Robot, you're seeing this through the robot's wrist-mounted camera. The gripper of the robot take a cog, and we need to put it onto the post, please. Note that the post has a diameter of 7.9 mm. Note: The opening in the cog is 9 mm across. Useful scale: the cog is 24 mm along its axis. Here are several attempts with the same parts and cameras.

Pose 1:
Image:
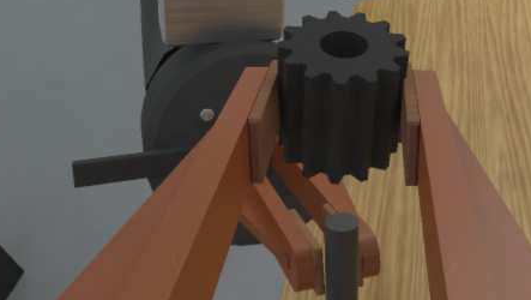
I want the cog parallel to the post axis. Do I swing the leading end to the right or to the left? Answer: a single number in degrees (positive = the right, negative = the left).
3

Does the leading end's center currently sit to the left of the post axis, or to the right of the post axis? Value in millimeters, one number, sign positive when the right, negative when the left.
-1

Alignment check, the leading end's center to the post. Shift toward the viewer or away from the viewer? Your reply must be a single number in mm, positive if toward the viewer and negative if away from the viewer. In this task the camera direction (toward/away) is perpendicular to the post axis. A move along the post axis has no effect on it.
-9

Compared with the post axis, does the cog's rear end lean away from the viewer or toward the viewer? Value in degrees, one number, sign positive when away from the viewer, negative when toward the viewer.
-15

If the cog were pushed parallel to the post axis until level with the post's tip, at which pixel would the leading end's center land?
[338, 243]

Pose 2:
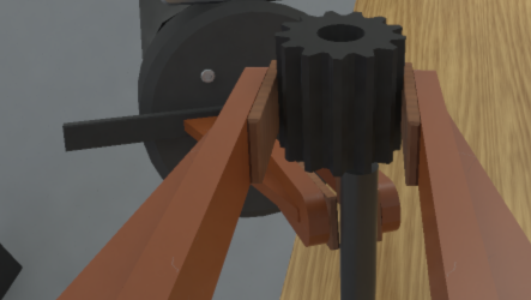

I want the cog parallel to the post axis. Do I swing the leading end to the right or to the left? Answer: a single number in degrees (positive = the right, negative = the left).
0

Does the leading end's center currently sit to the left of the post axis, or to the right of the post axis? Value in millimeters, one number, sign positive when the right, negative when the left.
-4

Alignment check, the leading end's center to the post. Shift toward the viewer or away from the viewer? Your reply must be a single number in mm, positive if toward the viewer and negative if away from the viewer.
0

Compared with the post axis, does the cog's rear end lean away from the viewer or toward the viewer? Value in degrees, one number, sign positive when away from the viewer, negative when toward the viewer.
-4

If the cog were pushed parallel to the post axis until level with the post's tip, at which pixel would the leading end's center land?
[340, 165]

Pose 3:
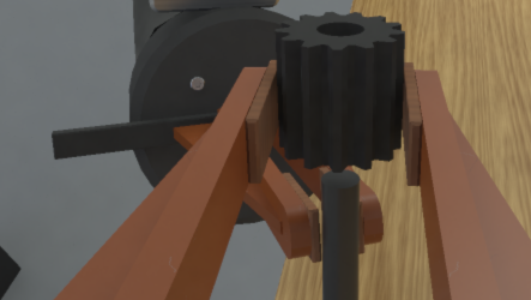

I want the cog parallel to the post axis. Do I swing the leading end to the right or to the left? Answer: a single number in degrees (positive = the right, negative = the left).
0

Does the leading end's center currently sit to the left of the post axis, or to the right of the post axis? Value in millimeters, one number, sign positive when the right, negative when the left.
0

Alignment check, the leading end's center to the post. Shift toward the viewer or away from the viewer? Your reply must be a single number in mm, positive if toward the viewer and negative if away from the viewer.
0

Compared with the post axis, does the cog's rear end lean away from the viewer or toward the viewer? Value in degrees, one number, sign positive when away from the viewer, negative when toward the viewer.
0

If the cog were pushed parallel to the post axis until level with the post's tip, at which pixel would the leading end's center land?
[340, 178]

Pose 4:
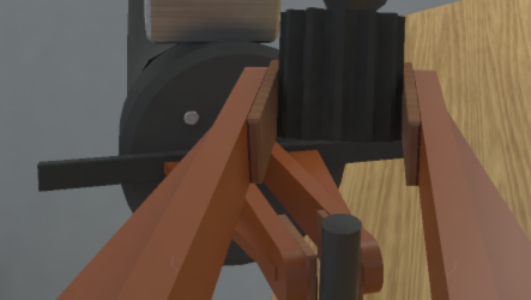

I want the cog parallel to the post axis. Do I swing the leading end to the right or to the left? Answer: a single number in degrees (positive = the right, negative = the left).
-1

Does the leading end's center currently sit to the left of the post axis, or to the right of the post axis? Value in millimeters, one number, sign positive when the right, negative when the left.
-1

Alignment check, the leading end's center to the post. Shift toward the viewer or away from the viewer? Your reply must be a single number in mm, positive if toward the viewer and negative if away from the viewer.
5

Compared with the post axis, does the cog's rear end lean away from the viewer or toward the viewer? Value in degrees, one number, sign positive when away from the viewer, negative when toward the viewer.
19

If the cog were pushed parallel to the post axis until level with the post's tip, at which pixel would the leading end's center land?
[335, 211]

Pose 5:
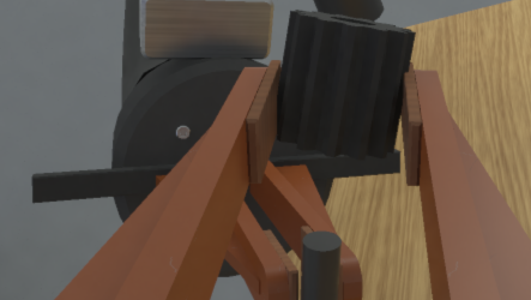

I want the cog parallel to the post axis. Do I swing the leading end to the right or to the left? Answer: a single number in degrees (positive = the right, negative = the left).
6

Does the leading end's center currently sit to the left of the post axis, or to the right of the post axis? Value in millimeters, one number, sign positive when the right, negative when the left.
1

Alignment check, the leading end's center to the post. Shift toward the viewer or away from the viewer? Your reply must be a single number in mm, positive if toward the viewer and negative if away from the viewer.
1

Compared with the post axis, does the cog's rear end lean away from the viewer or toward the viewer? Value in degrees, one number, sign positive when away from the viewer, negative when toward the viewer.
8

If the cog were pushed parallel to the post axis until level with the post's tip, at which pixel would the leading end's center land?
[327, 238]
